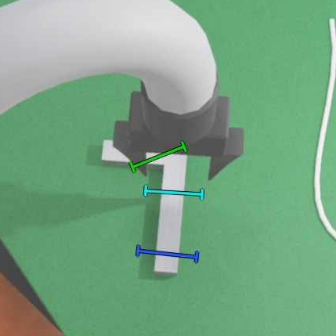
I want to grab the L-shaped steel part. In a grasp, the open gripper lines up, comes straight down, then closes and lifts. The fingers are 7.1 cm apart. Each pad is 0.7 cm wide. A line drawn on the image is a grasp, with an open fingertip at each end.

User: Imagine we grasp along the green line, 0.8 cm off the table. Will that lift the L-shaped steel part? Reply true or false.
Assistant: false
